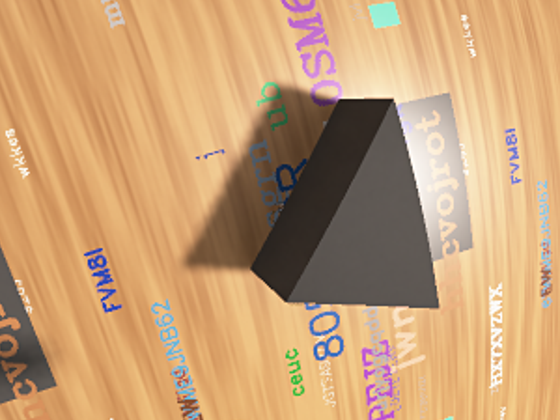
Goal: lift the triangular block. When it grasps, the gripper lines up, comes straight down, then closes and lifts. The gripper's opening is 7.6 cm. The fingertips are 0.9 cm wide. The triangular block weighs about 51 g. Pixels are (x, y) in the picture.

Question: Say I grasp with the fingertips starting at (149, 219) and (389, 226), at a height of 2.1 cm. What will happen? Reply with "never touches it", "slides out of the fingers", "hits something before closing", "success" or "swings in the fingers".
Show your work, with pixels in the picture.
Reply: Way in: a finger hits the triangular block at (412, 250).
Answer: hits something before closing
